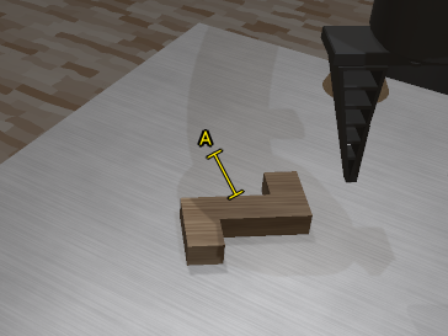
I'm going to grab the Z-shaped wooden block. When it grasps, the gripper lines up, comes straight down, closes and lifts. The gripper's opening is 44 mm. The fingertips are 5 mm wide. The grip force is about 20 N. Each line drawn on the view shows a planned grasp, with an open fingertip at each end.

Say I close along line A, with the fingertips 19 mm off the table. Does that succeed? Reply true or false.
false
